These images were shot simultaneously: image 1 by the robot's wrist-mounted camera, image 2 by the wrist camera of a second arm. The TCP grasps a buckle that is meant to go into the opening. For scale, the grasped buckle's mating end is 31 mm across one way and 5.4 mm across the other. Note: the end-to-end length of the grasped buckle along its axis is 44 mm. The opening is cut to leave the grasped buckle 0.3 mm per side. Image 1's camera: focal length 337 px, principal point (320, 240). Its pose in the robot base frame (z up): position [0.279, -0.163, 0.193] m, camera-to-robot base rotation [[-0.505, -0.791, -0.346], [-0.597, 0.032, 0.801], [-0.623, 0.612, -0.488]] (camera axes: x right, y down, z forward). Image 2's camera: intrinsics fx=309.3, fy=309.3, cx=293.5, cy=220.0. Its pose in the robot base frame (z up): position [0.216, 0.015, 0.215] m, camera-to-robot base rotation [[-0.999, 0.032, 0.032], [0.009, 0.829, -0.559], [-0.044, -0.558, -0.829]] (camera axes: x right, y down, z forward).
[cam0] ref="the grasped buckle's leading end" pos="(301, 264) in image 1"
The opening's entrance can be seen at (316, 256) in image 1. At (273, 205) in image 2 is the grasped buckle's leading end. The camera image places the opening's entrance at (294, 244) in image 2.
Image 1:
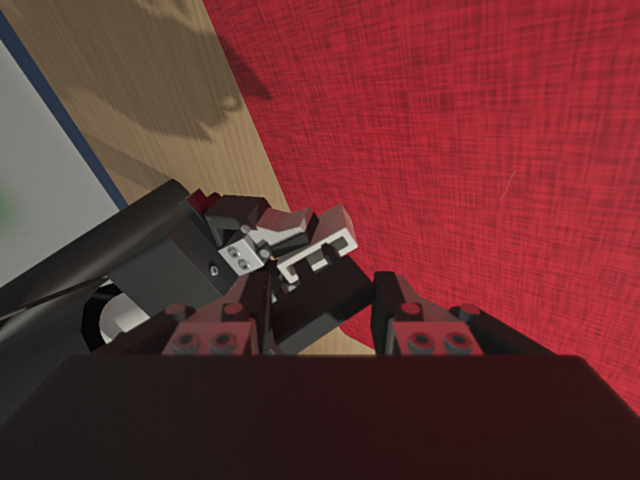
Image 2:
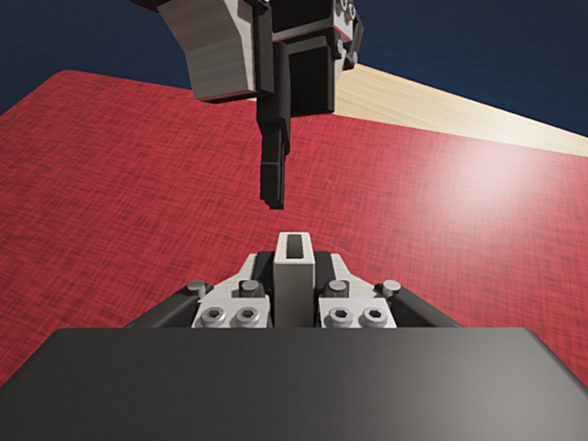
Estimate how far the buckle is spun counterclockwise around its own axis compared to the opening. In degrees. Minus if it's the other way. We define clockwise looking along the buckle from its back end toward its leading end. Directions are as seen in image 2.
-2
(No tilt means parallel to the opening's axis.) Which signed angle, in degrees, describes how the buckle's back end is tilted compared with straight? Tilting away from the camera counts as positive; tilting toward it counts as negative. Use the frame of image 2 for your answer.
+15°
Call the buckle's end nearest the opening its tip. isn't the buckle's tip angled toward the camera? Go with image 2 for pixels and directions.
yes
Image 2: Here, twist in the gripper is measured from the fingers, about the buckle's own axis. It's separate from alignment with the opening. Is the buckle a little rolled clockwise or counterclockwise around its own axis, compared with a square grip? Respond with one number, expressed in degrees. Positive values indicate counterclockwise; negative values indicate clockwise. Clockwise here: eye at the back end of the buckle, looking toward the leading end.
31
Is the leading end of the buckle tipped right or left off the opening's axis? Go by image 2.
left
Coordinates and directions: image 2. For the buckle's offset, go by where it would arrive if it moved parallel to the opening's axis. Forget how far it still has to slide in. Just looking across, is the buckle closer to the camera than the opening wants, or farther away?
closer
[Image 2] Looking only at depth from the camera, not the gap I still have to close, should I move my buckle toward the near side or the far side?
Toward the far side.
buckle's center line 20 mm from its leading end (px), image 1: (311, 285)
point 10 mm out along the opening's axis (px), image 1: (316, 267)
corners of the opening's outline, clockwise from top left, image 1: (284, 267), (343, 235), (349, 245), (291, 276)
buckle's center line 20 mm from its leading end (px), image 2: (275, 144)
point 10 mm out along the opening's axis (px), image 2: (294, 215)
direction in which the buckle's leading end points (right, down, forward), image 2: [-0.02, 1.00, -0.07]
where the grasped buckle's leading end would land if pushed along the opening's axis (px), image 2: (274, 247)
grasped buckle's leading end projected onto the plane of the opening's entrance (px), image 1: (302, 249)
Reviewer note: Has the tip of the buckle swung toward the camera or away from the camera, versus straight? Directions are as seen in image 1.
The tip has swung 7° away from the camera.
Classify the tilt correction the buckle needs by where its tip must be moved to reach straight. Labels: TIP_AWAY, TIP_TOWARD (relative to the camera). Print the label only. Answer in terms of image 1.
TIP_TOWARD
